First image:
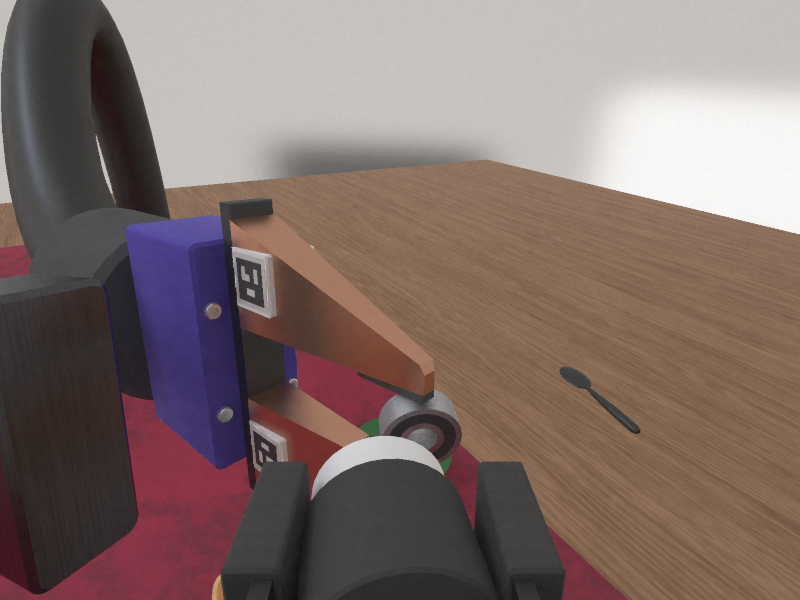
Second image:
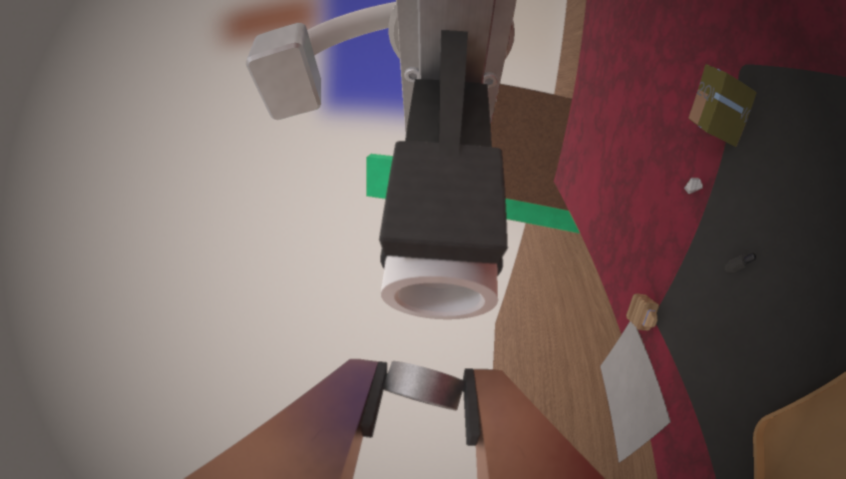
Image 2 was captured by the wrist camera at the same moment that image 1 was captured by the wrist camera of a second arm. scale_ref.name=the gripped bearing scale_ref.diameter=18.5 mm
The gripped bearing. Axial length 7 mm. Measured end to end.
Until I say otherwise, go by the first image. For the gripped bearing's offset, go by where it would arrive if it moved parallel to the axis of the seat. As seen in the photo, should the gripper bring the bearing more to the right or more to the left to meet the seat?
It should bring it more to the left.

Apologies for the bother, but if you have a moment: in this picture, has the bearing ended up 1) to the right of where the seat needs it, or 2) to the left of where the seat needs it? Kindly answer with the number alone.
1

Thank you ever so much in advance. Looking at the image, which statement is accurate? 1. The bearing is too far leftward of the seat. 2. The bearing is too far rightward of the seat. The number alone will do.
2

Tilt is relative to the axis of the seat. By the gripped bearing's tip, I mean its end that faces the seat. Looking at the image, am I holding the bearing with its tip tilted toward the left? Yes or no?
Yes

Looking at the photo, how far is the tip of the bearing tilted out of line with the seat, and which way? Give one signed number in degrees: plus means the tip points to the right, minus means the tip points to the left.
-3°

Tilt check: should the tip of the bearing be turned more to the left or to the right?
right

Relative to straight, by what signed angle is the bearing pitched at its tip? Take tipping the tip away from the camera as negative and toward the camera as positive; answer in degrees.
-11°

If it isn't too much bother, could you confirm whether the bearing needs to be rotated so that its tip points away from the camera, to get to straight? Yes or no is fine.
No

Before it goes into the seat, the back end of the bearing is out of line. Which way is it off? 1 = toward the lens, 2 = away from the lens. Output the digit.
1
